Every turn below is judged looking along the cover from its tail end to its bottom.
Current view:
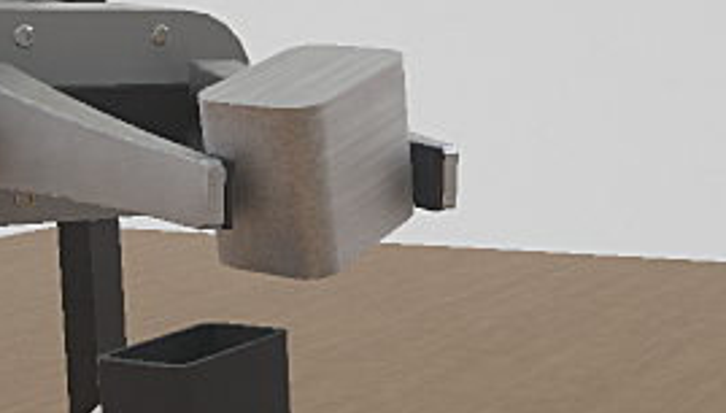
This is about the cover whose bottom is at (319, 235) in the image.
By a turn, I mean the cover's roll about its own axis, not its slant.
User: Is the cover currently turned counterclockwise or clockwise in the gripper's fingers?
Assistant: counterclockwise

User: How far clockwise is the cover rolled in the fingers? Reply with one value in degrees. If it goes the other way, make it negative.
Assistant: -28
